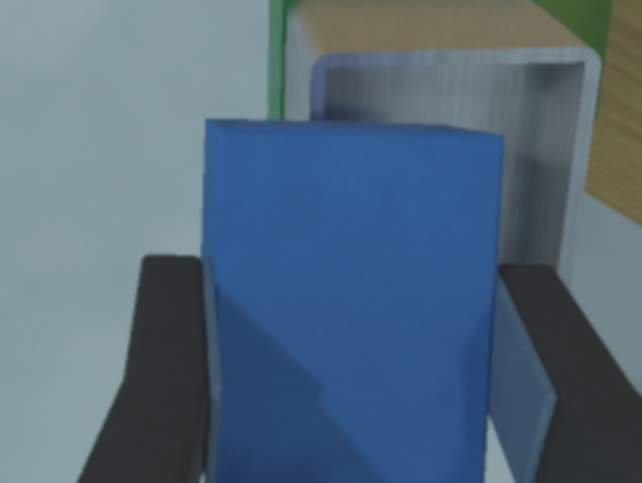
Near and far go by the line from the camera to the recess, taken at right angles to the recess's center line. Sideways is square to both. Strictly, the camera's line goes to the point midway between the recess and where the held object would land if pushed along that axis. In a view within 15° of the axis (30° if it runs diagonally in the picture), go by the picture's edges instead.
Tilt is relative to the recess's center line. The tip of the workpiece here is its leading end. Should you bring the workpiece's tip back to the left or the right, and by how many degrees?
The right, 8°
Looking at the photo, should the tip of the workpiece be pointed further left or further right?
It should be pointed further right.
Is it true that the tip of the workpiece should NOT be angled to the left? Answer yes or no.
yes
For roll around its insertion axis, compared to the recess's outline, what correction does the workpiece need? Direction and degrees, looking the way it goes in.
Counterclockwise 3°
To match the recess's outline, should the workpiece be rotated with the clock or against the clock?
against
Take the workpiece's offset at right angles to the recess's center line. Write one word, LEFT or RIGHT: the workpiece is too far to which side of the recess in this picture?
LEFT
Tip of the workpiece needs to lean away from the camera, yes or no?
No
